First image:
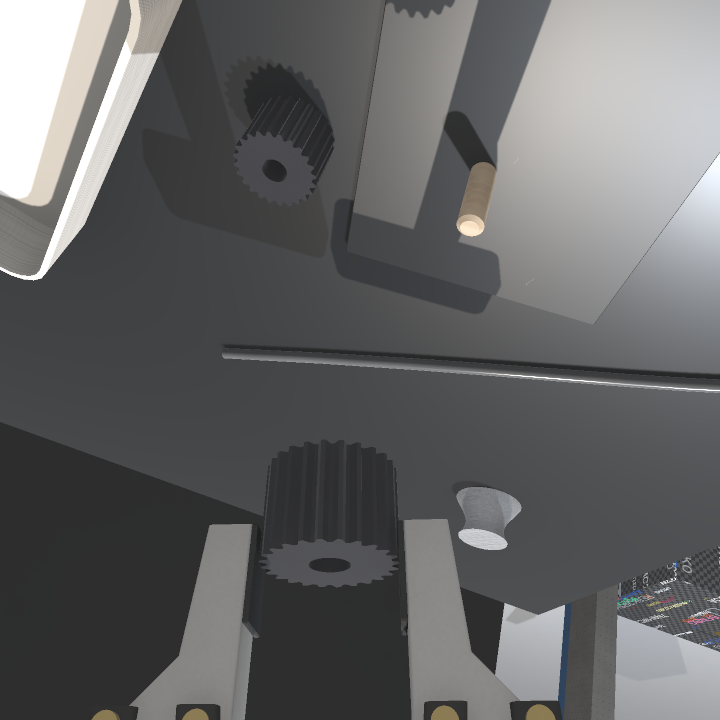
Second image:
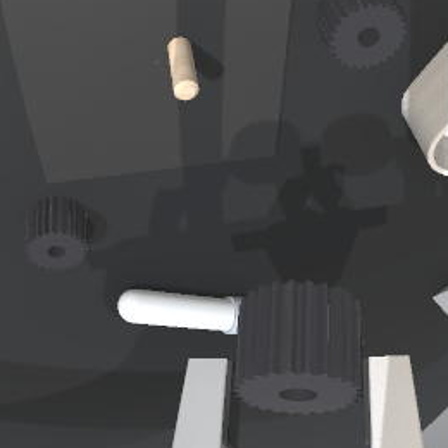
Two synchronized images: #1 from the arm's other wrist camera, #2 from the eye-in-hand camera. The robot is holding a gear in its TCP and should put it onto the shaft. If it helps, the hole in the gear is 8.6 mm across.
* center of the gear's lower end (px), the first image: (332, 471)
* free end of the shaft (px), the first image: (469, 228)
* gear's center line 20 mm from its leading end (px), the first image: (329, 562)
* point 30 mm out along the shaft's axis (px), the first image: (451, 302)
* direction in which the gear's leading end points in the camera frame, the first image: [0.00, -0.79, 0.61]
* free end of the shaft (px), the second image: (186, 93)
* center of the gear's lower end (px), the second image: (299, 310)
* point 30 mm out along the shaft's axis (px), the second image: (197, 158)
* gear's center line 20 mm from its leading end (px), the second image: (298, 392)
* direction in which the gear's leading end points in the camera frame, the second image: [0.00, -0.79, 0.61]
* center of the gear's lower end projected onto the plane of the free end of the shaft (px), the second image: (235, 81)
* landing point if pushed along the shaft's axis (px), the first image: (415, 220)

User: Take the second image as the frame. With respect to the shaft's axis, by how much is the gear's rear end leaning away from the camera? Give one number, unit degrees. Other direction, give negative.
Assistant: 1

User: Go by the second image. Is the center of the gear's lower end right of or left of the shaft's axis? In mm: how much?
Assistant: right, 16.2 mm

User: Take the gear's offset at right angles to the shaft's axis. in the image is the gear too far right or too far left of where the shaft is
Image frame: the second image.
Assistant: too far right
